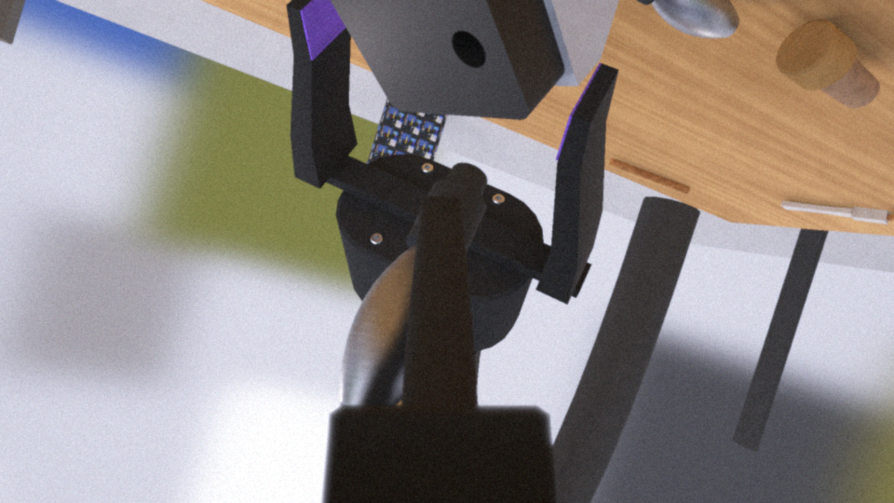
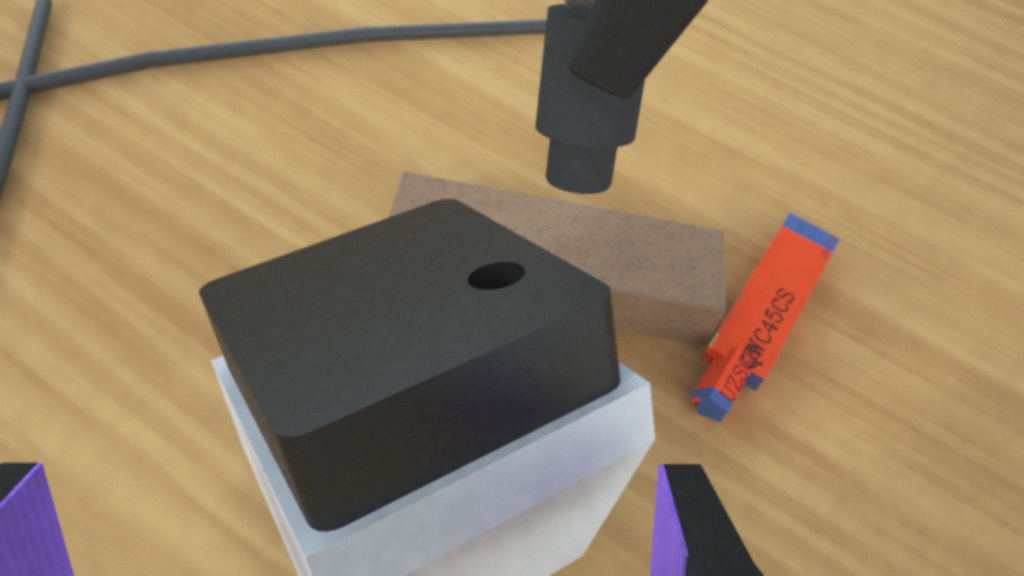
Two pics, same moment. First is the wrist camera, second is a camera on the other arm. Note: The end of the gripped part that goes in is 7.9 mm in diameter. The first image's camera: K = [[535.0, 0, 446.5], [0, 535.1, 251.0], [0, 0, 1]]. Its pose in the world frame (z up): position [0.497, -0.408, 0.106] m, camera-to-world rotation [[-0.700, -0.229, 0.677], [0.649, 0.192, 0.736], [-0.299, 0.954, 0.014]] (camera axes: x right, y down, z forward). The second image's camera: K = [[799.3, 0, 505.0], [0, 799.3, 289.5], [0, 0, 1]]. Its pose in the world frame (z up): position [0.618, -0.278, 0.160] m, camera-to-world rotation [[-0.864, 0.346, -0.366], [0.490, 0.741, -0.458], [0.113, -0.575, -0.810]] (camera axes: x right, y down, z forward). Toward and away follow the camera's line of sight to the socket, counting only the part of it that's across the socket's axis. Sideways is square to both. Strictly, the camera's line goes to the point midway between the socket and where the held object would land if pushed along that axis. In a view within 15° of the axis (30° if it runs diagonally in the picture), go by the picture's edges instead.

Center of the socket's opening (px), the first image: (468, 49)
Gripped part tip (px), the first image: (470, 174)
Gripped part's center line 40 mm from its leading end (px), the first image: (387, 350)
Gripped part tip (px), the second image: (578, 182)
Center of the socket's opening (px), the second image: (496, 275)
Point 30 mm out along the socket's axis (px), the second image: (457, 68)
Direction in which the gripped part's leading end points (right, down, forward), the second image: [-0.09, 0.88, 0.47]
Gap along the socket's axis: 17.3 mm
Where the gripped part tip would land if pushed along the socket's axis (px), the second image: (593, 306)
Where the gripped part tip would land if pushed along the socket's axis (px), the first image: (516, 121)
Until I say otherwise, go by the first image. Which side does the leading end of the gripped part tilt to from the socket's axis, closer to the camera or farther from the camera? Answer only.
Farther
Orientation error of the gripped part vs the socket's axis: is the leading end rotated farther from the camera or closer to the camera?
Farther
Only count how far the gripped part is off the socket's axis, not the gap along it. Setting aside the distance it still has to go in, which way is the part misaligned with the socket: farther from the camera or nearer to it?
Farther
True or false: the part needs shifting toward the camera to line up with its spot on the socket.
True
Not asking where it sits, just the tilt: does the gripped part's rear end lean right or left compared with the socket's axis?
Right
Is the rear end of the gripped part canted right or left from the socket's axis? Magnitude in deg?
Right, 13°
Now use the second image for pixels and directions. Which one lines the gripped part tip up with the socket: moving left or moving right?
Left
